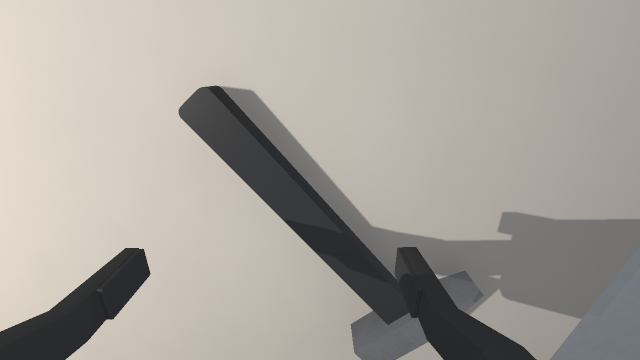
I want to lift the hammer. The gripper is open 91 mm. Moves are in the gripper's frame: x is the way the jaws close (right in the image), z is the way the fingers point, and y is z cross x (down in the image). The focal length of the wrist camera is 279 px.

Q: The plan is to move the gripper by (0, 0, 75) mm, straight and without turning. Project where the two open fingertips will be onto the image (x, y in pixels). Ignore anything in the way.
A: (217, 185) and (364, 184)

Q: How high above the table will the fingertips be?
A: -16 mm

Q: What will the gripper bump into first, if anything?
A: The table
